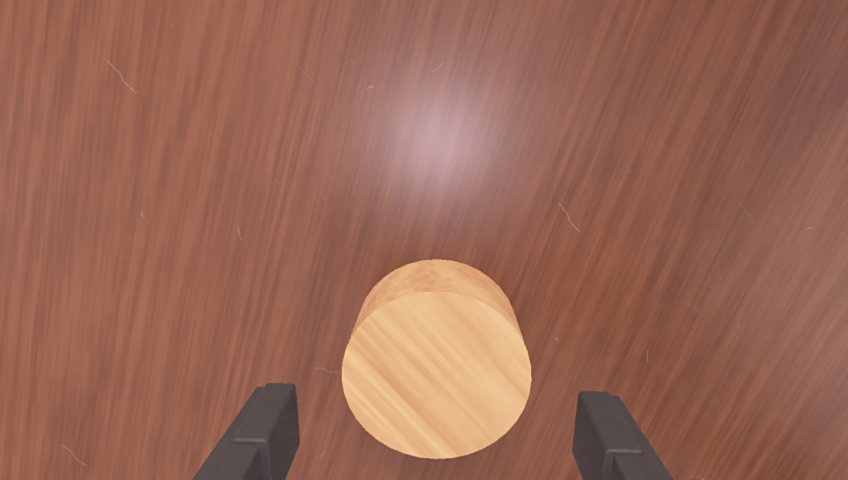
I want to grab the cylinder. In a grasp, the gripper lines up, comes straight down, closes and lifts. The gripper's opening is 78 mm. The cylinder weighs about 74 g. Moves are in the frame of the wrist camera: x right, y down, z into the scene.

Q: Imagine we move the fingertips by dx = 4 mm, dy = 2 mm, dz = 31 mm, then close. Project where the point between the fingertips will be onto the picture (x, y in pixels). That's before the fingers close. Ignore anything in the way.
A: [445, 393]

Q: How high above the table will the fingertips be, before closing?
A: 42 mm

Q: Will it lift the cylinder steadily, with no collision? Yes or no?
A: No

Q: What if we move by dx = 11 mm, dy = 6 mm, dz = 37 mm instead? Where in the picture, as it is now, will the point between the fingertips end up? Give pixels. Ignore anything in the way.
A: [465, 396]

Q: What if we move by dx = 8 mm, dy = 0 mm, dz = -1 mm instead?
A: [462, 419]

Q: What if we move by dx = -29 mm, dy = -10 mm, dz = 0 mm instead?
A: [333, 384]

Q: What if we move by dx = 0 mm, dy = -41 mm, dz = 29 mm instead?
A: [433, 266]

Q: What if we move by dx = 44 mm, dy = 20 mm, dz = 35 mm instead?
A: [557, 440]

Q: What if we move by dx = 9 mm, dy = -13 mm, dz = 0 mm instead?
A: [466, 373]
